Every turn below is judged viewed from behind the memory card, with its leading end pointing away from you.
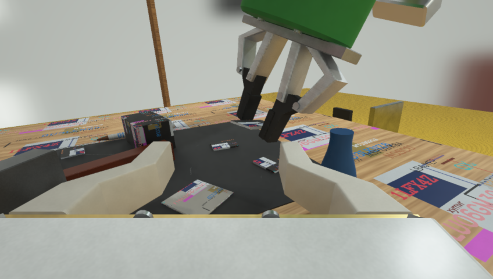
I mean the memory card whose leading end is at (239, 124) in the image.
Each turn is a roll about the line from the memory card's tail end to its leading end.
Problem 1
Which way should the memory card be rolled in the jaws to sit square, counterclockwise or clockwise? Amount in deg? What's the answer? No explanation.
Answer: 18° counterclockwise
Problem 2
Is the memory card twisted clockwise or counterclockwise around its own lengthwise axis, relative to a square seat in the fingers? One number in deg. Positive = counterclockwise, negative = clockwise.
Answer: -18
